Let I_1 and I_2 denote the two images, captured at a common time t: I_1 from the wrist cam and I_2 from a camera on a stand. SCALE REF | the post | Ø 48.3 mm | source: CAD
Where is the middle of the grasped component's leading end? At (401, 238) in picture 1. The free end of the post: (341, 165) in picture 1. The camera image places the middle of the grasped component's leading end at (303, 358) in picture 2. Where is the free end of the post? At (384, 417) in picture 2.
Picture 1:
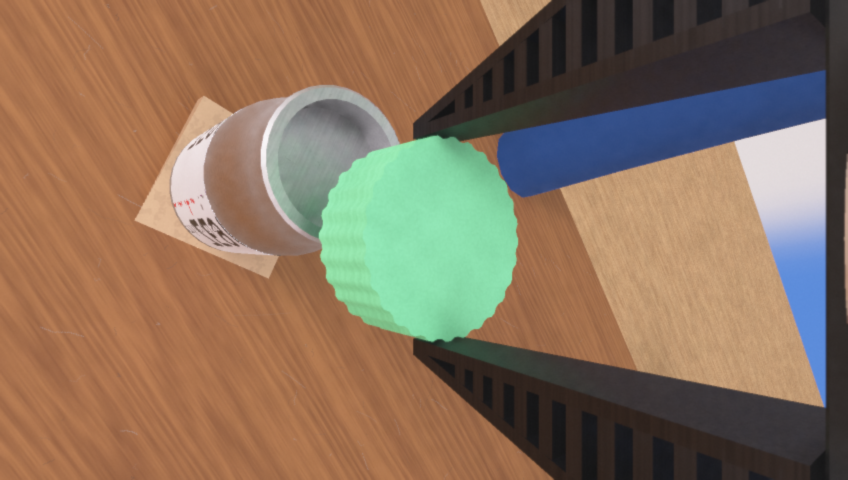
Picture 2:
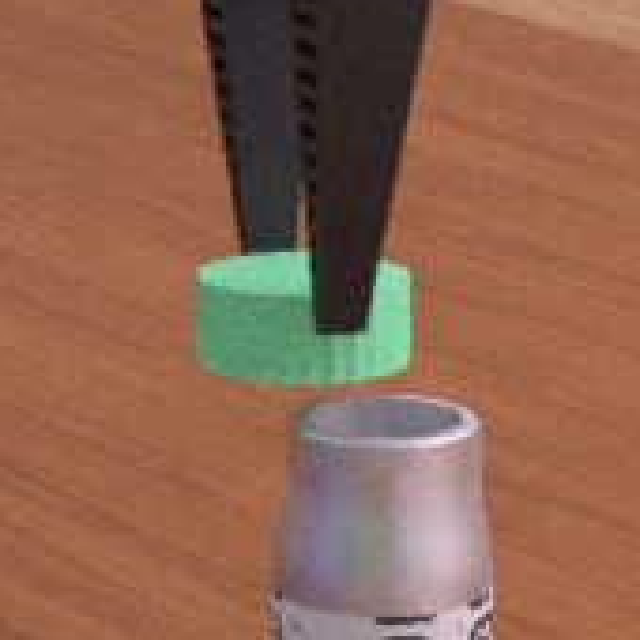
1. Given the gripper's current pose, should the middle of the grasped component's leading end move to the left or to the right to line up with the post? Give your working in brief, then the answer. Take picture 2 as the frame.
Leading end at (303, 358), post at (384, 417)
Gap along the axis ≈ 11.2 mm
Pushed straight on, it lands at (303, 400)
Its miss has a component of 80.7 px to the left
Scale that way ≈ 3.95 px/mm
Offset = 80.7 / 3.95 = 20.4 mm
Final answer: right

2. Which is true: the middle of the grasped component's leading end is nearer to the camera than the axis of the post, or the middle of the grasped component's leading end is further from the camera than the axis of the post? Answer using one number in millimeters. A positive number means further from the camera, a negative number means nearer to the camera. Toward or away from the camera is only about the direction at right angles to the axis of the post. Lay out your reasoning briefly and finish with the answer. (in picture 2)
Picture 2: leading end at (303, 358), post at (384, 417)
Picture 1: leading end at (401, 238), post at (341, 165)
Let g be the gap along the axis, d the offset away from picture 2's camera, and s the offset to the right in picture 2
s ≈ -20.4 mm
In picture 2 it looks 14.9 mm out along the axis: 0.97 g + 0.26 d = 14.9
In picture 1 it looks 25.1 mm across the axis (down is positive): 0.81 d - 0.58 s = 25.1
Solving: g = 11.0 mm, d = 16.4 mm
Final answer: 16.4
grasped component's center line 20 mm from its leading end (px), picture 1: (445, 238)
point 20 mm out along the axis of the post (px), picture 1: (378, 157)
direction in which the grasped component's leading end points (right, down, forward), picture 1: [-0.62, 0.00, 0.78]
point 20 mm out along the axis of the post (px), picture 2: (384, 340)
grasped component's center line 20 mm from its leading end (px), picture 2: (303, 281)
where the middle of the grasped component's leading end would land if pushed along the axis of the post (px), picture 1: (381, 238)
